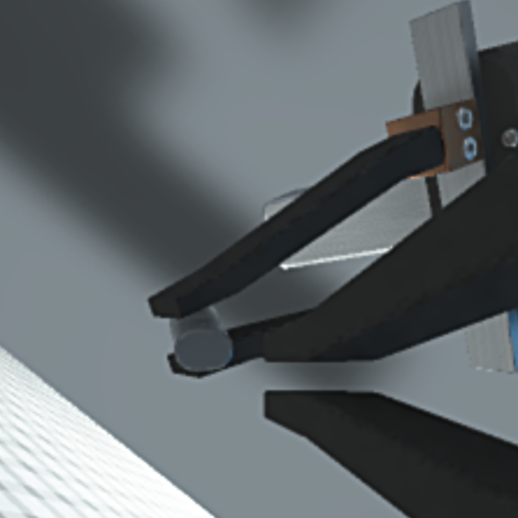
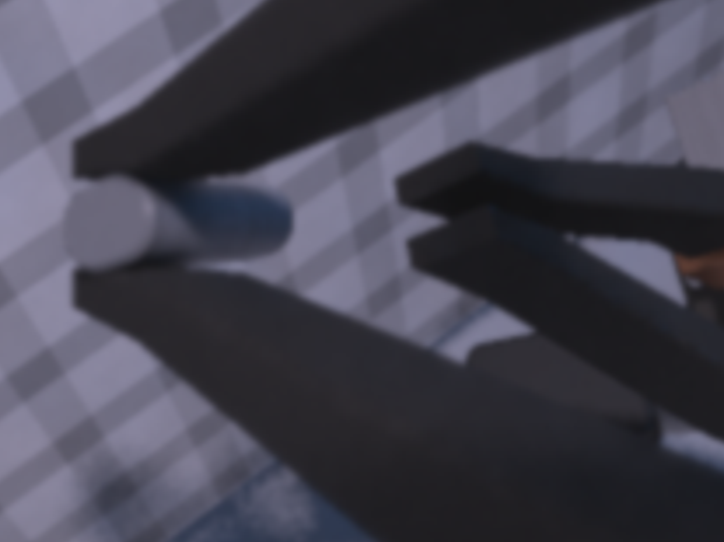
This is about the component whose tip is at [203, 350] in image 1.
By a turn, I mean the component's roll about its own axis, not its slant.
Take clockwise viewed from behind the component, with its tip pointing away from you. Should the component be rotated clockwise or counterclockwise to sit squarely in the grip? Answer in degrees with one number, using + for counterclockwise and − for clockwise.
-15
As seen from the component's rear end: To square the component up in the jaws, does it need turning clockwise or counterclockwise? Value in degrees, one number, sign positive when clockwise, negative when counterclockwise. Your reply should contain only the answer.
15
